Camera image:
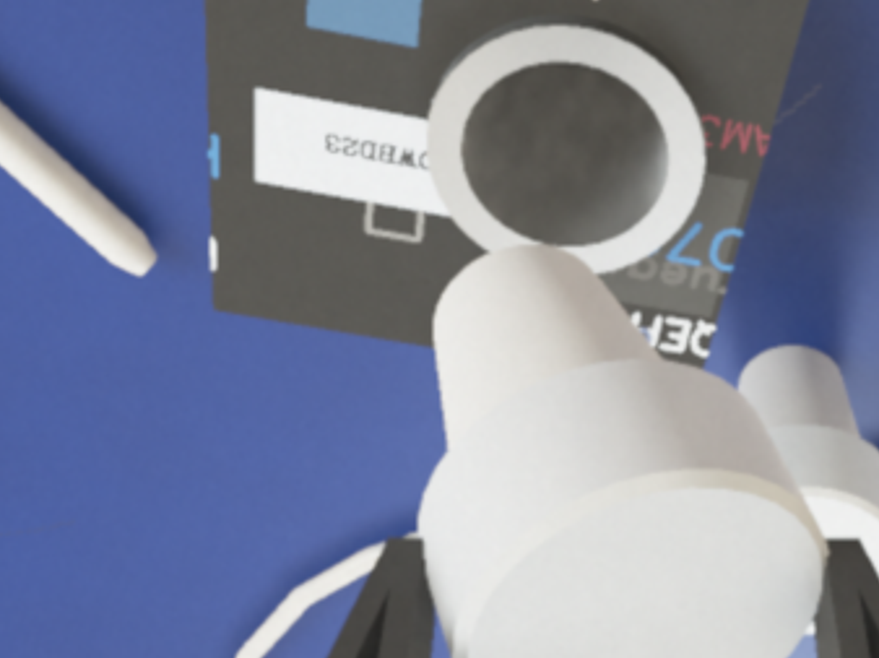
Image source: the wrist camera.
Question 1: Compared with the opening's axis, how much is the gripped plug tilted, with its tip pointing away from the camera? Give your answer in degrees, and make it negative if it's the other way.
3
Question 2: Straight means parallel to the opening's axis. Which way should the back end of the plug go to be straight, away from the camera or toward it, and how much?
Away from the camera, 3 degrees.
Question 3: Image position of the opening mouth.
(565, 159)
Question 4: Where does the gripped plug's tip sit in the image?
(520, 319)
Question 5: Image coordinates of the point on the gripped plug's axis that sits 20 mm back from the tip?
(574, 448)
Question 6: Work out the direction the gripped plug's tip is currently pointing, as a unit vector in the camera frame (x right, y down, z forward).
[-0.29, -0.71, 0.65]
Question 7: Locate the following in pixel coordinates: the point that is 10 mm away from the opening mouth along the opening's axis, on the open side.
(558, 208)
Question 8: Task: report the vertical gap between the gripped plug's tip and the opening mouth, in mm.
30.2
